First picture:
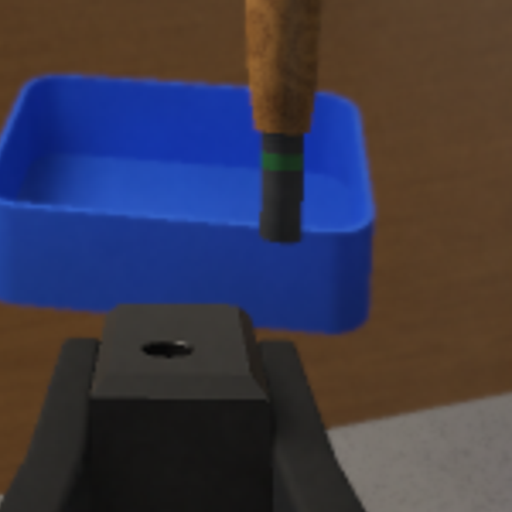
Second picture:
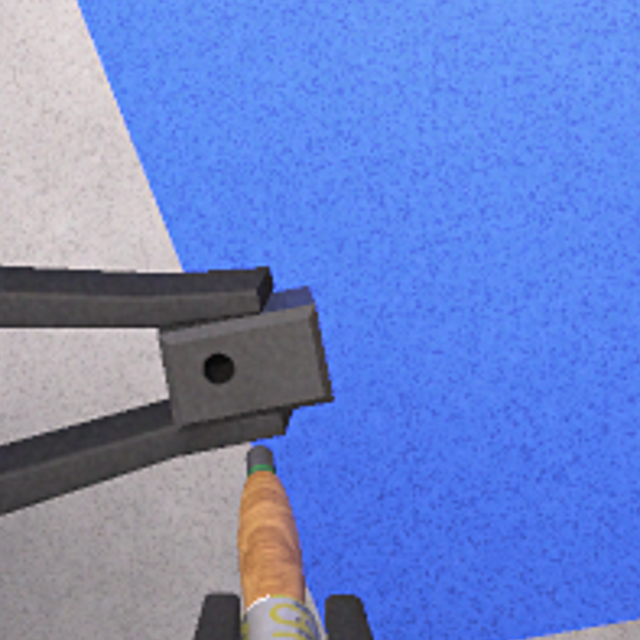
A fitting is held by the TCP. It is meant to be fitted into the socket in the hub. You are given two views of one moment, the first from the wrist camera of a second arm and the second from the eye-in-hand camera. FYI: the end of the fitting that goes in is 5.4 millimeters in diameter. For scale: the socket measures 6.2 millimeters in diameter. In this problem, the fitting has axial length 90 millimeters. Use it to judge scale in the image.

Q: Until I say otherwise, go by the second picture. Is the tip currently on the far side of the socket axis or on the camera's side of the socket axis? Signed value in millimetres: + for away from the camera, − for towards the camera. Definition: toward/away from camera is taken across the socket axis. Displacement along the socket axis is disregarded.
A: 13.9

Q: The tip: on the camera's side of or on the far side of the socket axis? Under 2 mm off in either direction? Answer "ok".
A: far side

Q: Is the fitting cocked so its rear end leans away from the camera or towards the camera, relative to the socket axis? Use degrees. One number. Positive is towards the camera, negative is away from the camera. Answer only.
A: -3

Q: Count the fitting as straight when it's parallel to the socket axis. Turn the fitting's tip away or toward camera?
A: away

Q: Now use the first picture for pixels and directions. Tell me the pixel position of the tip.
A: (281, 238)

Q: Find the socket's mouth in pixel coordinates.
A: (167, 348)

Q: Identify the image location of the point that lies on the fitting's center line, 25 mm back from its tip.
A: (283, 38)

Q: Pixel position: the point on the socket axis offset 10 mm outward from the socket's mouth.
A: (166, 261)

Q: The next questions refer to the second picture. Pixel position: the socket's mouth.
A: (218, 369)

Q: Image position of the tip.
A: (259, 458)

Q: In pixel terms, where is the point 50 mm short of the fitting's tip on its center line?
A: (275, 604)

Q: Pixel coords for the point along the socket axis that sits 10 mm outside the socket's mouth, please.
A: (219, 385)

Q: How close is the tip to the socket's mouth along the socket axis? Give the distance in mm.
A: 11.7 mm

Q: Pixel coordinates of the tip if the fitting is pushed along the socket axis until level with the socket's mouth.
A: (257, 436)

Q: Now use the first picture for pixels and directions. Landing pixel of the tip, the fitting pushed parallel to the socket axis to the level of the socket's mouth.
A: (284, 337)
